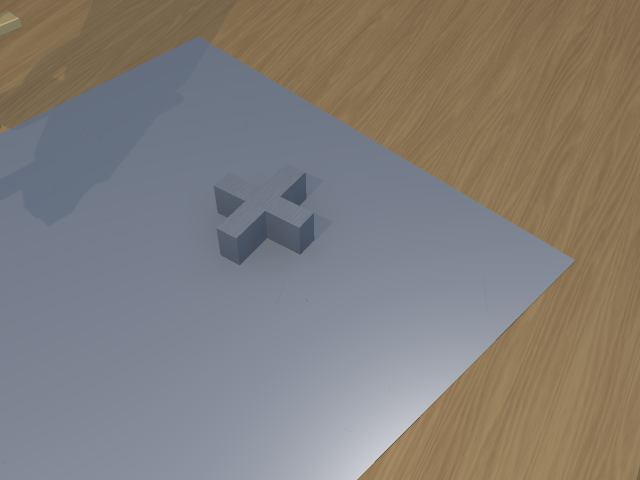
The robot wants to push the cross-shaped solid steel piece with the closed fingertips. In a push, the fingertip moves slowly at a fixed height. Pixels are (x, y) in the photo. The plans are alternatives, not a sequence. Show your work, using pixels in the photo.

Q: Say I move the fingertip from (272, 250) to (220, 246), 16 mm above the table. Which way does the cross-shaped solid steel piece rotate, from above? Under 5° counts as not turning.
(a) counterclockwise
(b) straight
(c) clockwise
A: Center of mass: (263, 212)
Looking along the push, its line passes 38 mm left of the center of mass.
Pushing on the left turns it clockwise.
Answer: c

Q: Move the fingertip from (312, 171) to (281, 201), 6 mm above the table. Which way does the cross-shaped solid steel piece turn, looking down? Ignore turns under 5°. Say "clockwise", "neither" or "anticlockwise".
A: Center of mass: (263, 212)
Looking along the push, its line passes 1 mm right of the center of mass.
That leaves almost no lever to turn it.
Answer: neither

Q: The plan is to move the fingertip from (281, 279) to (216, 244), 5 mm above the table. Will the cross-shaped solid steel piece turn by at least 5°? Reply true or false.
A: Center of mass: (263, 212)
Looking along the push, its line passes 38 mm left of the center of mass.
Pushing on the left turns it clockwise.
Answer: true
